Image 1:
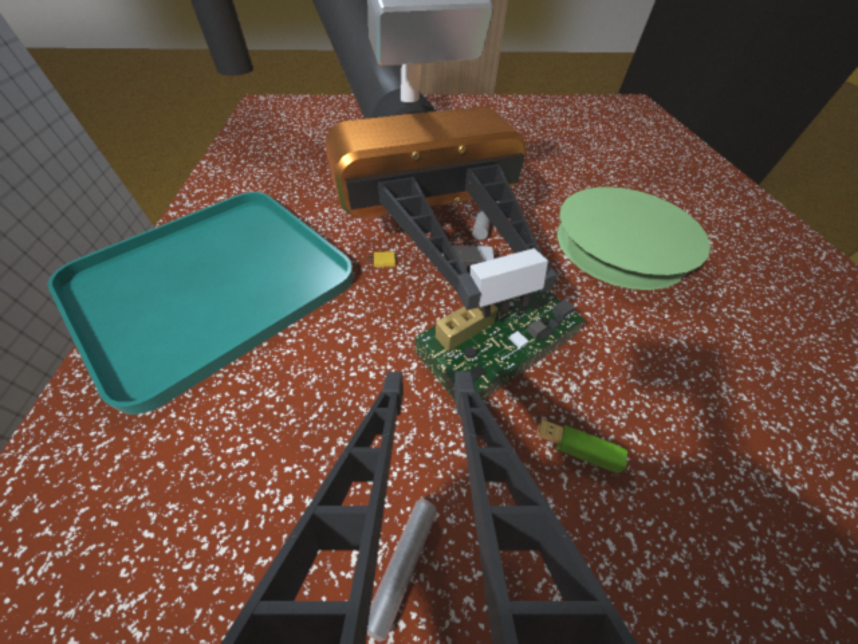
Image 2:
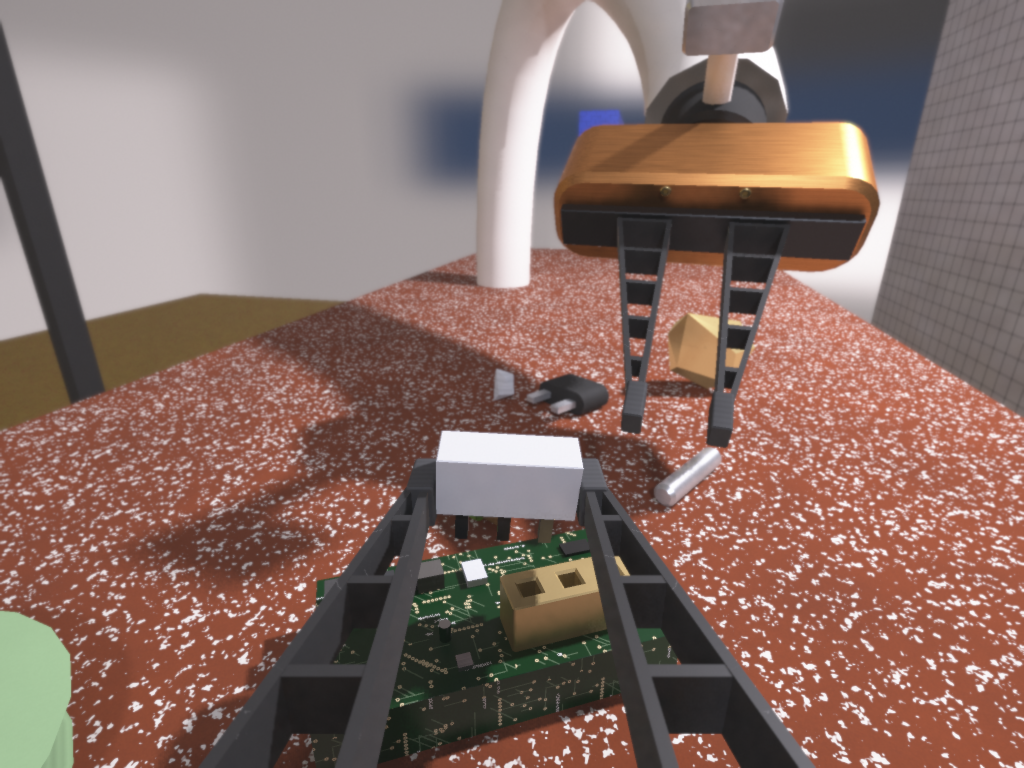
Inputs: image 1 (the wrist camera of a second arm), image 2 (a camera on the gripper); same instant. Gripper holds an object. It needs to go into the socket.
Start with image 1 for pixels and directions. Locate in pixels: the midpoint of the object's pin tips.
(505, 309)
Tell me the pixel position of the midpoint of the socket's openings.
(467, 315)
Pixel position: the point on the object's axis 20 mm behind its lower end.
(507, 281)
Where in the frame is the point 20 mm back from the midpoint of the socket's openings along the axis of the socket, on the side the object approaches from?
(471, 291)
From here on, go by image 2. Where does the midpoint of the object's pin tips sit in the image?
(502, 536)
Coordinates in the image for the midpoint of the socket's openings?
(569, 577)
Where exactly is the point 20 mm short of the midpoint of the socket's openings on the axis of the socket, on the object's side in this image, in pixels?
(572, 517)
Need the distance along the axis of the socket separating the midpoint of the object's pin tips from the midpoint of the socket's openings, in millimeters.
7.7 mm
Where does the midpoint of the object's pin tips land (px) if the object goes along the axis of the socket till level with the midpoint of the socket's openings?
(502, 558)
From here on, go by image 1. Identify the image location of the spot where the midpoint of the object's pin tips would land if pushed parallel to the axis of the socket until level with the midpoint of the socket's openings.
(502, 318)
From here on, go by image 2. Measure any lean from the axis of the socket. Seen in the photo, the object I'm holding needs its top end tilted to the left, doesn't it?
Yes
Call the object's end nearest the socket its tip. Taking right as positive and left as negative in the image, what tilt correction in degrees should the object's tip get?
4°
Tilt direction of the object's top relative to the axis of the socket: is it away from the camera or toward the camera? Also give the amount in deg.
toward, 10°
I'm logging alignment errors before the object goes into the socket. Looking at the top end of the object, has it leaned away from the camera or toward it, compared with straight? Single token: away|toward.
toward
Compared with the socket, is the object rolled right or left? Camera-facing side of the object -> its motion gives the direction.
left
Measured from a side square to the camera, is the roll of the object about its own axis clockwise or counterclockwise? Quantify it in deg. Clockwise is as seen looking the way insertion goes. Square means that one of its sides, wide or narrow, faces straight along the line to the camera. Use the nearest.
counterclockwise, 3°
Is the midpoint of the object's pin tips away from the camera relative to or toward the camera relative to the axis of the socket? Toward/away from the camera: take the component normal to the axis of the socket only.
away
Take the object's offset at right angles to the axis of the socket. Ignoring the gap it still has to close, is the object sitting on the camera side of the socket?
No
